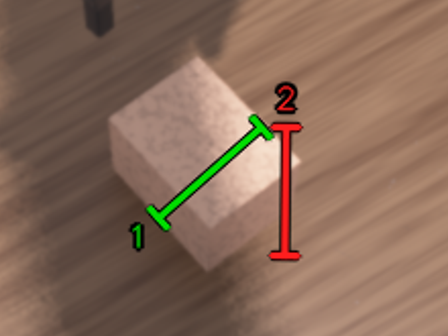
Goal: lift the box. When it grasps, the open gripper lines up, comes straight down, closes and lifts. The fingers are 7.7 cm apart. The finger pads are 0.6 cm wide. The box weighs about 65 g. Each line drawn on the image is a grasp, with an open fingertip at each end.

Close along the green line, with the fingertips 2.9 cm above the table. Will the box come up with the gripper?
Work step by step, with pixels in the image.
Open fingertips: (158, 218) and (261, 127)
Way in: clear.
The fingers overlap it by 2.4 cm from their tips.
Width at the pads: 5.9 cm
Once gripped, the pads press on it about 5° from head-on.
Weight: about 65 g
Center of mass: (202, 164), 0.7 cm horizontally from the middle of where it's gripped
The pads can hold that.
Answer: Yes
